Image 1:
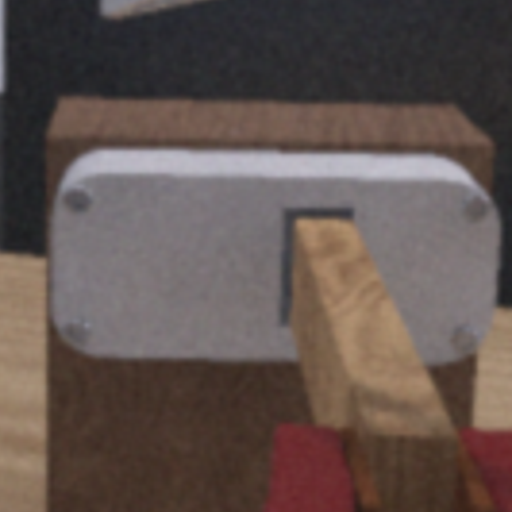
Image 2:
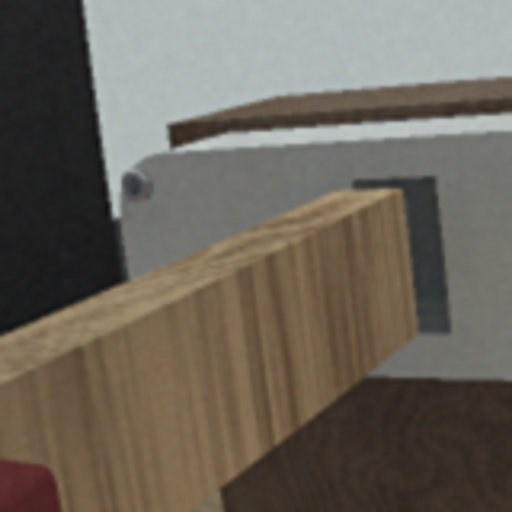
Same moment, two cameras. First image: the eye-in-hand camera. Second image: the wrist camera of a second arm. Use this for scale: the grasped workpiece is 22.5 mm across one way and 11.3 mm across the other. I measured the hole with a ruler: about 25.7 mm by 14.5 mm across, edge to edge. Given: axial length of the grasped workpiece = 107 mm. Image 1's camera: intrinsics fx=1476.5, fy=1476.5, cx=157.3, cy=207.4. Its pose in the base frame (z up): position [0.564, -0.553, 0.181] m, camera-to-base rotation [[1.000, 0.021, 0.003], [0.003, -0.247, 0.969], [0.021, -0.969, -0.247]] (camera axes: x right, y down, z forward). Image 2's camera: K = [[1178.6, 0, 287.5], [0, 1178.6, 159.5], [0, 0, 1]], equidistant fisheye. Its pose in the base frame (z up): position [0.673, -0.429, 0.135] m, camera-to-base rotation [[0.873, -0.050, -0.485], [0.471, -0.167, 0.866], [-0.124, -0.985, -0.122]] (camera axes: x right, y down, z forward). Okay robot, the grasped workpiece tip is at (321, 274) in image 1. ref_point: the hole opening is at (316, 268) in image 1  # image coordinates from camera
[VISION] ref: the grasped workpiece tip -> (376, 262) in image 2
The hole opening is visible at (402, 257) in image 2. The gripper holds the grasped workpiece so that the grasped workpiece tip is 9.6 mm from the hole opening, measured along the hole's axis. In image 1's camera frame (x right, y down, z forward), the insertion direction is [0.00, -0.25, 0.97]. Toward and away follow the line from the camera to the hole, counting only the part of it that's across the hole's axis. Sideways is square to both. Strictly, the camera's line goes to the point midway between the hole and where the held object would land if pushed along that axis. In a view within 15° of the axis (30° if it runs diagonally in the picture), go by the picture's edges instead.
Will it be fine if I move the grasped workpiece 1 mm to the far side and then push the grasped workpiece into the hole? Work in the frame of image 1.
Yes. It's already straight, so go ahead.
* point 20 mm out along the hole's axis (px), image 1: (326, 298)
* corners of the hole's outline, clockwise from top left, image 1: (283, 207), (354, 208), (348, 328), (278, 326)
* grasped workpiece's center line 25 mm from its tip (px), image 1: (335, 314)
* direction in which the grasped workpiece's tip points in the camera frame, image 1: [0.00, -0.25, 0.97]
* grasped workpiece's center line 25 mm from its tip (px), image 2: (300, 308)
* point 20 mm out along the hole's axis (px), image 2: (348, 290)
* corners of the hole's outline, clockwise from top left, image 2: (351, 180), (435, 176), (452, 335), (369, 333)
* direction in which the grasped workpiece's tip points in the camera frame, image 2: [0.47, -0.17, 0.87]
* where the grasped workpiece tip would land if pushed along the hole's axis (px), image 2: (401, 248)
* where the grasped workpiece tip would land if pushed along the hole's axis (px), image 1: (316, 261)
